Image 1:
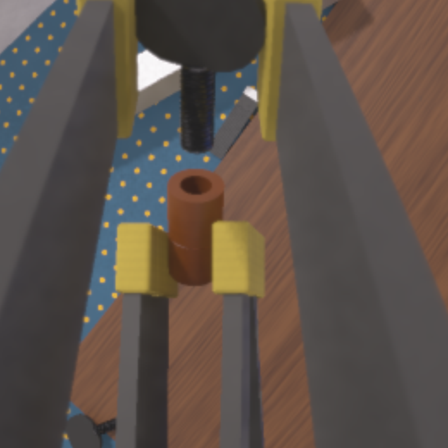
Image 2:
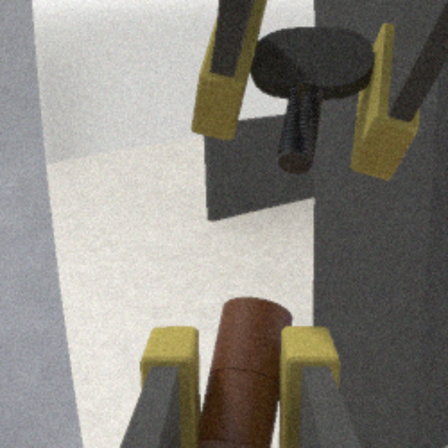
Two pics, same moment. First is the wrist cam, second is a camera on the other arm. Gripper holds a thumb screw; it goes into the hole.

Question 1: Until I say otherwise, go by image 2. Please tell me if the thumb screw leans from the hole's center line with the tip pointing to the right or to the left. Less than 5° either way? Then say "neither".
neither
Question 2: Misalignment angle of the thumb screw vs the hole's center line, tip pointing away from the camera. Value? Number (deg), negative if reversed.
0
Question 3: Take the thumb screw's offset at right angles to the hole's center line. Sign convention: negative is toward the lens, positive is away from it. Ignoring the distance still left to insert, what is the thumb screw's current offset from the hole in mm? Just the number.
-15.4
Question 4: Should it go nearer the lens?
No
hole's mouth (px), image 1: (196, 185)
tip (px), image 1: (196, 145)
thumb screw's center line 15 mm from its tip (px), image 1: (198, 68)
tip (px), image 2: (294, 164)
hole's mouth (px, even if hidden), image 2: (257, 313)
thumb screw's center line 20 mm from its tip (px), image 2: (309, 76)
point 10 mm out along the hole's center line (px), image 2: (267, 262)
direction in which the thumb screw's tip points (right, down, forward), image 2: [-0.17, 0.94, -0.31]
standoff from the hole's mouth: 20.2 mm
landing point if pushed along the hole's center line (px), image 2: (274, 271)
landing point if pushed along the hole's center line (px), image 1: (194, 233)
